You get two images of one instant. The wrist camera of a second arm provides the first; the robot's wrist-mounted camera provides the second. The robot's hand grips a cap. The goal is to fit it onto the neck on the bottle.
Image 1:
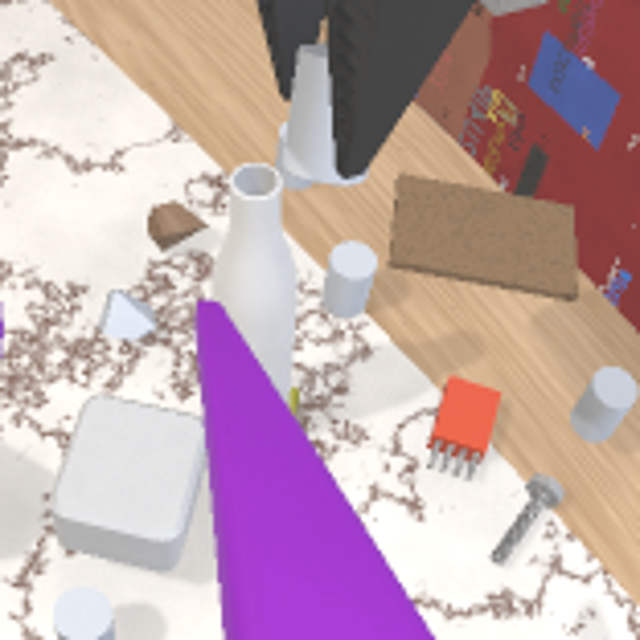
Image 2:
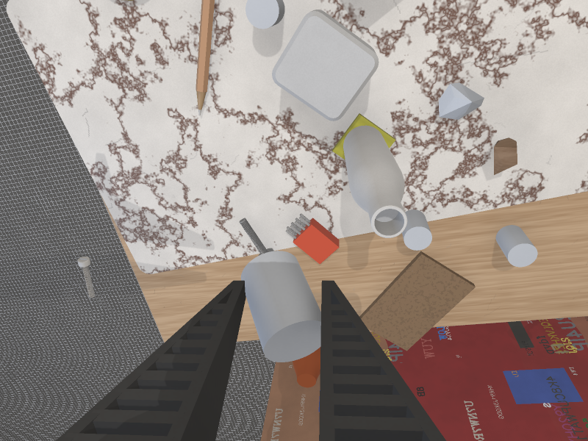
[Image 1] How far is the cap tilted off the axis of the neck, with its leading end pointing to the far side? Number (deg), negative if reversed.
-28
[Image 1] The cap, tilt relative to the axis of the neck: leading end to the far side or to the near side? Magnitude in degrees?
Near side, 28 deg
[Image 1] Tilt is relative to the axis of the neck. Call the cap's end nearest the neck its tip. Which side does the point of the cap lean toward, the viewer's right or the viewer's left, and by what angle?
The viewer's left, 6°
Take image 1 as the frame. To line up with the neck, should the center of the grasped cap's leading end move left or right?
Left
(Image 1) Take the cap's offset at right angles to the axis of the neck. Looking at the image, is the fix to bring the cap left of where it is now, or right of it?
The fix is to bring it left.
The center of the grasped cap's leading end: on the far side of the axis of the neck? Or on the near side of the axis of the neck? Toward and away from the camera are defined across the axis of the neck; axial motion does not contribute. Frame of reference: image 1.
Near side
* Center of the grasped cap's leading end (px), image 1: (324, 170)
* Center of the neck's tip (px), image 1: (255, 180)
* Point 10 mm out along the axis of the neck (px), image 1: (255, 154)
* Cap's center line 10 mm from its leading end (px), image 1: (331, 127)
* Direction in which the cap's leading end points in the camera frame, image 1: [-0.09, 0.91, 0.41]
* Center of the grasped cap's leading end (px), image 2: (269, 271)
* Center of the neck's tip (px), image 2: (389, 222)
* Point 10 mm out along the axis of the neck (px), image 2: (392, 233)
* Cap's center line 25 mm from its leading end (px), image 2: (295, 337)
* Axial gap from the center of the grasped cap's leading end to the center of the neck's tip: 46.4 mm
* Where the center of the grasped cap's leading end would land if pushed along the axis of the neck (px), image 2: (282, 213)
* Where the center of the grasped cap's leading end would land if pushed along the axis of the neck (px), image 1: (313, 299)
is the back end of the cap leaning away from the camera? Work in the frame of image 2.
yes
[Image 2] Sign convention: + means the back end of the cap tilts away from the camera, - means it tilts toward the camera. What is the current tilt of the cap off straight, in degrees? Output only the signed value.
+21
